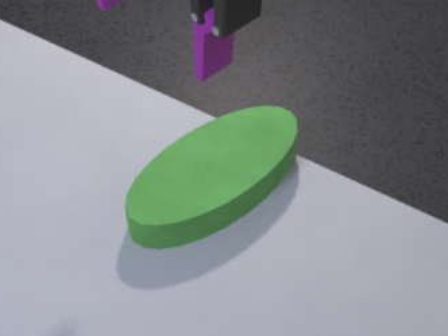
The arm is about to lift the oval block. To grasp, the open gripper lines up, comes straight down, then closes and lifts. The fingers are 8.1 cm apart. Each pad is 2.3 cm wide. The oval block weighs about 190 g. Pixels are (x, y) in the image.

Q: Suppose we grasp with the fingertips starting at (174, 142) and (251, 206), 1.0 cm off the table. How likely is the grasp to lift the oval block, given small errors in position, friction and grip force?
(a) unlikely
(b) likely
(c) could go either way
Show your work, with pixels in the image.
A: Way in: clear.
The fingers overlap it by 1.8 cm from their tips.
Width at the pads: 6.5 cm
Once gripped, the pads press on it head-on.
Weight: about 190 g
Center of mass: (215, 173), 0.1 cm horizontally from the middle of where it's gripped
The pads can hold that.
Answer: b
